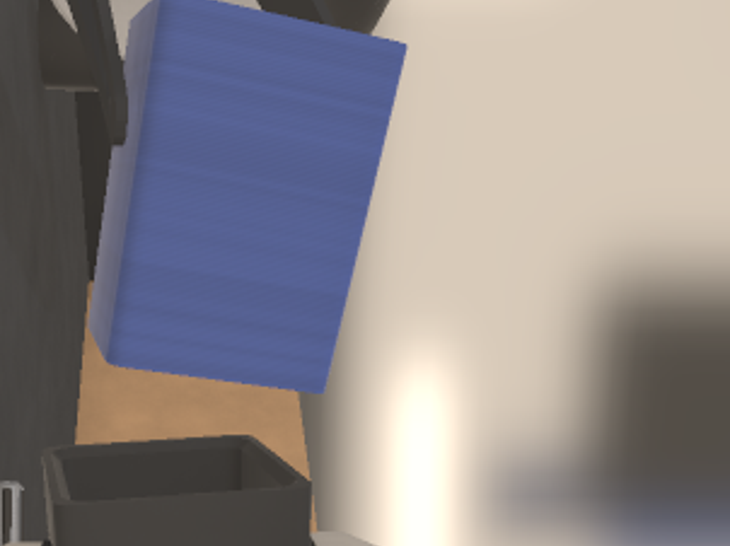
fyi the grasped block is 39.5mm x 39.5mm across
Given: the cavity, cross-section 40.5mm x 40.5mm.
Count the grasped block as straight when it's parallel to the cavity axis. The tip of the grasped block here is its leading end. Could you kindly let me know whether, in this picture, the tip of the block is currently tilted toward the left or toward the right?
The tip is tilted toward the left.
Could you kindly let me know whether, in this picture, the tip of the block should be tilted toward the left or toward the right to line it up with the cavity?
The tip should be tilted toward the right.
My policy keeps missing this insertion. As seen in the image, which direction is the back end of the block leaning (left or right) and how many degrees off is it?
Right, 11 degrees
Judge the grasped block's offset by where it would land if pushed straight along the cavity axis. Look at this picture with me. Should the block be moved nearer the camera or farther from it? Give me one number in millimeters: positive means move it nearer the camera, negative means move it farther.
-4.0 mm
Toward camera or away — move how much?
4.0 mm away from the camera.
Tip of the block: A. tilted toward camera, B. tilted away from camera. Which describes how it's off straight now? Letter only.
B
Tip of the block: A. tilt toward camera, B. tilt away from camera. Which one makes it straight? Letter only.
A
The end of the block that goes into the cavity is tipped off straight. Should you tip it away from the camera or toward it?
toward
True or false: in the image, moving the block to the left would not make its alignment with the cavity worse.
True
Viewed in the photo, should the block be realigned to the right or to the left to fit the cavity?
Left
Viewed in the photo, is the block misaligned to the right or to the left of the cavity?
Right
